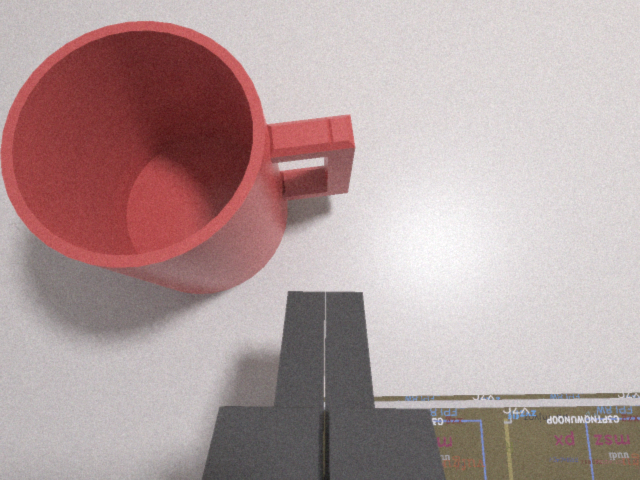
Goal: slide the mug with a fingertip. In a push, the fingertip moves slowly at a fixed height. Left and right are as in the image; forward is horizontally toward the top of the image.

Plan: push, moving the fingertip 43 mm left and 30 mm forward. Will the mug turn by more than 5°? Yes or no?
Yes
